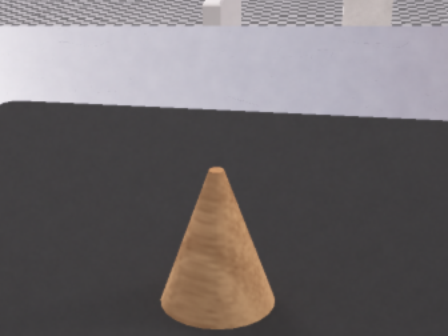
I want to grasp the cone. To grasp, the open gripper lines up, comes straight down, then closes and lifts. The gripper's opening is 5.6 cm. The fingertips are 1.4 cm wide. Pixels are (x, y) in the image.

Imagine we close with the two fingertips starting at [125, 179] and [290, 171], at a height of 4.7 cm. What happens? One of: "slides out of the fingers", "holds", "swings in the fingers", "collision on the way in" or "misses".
holds
